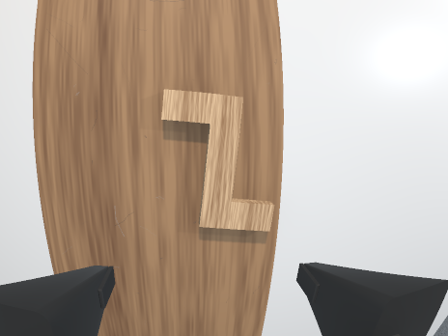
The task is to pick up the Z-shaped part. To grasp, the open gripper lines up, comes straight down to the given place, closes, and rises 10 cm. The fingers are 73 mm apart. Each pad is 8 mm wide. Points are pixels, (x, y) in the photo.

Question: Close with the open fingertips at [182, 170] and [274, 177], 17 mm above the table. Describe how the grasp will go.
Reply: The fingers miss it, and close on air.
